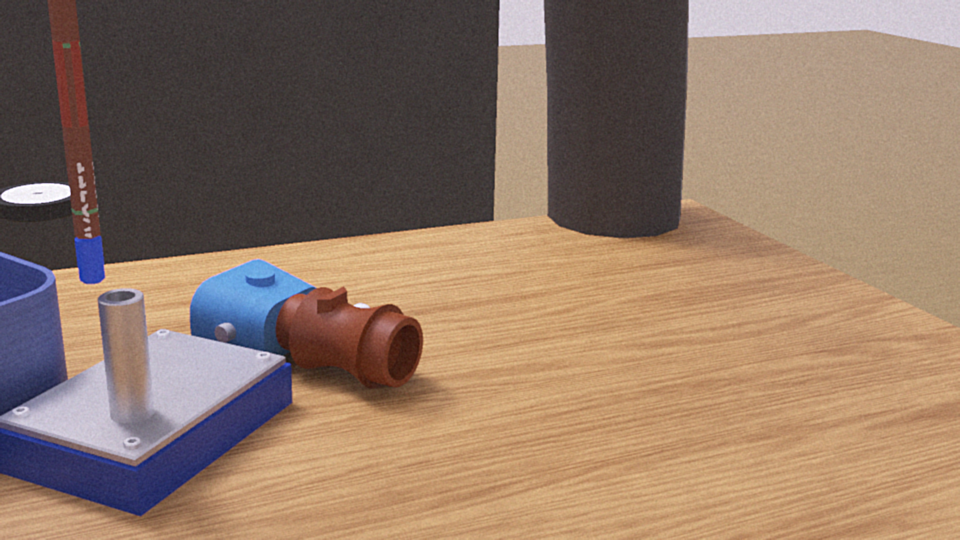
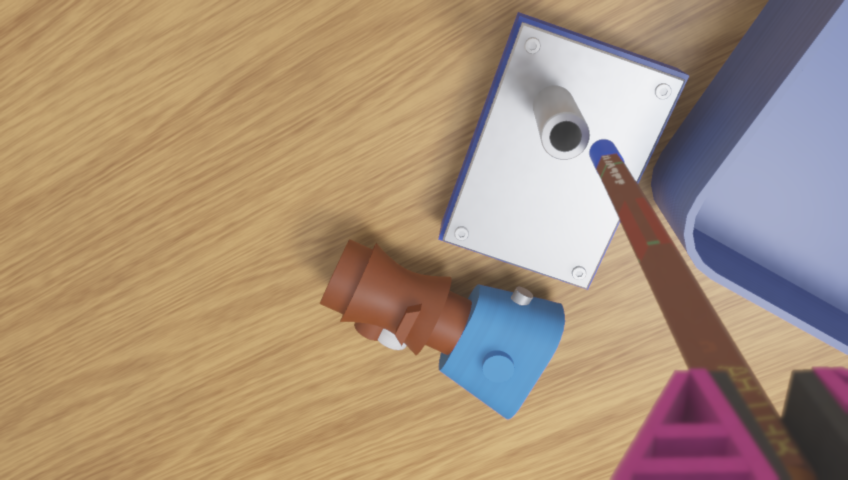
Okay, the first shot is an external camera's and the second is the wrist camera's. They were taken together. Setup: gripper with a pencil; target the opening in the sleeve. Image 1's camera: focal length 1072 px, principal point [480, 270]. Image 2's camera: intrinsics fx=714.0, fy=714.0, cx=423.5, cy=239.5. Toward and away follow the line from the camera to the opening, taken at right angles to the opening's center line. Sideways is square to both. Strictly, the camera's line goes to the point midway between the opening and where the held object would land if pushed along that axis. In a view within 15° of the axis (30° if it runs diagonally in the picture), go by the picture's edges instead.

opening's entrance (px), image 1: [120, 296]
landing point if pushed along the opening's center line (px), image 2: [600, 148]

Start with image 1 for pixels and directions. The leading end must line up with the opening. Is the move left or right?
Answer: right
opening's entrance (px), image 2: [565, 136]
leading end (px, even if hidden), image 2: [602, 151]
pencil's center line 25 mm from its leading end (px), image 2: [617, 178]
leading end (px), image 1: [92, 281]
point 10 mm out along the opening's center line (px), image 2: [569, 146]

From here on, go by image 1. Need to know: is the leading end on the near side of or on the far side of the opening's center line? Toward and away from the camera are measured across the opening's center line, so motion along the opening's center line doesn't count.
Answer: far side

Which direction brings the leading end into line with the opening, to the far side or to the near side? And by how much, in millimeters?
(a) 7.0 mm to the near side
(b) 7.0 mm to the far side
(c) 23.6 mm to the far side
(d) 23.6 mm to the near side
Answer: a
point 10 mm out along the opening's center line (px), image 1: [117, 265]
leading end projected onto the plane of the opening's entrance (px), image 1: [93, 290]
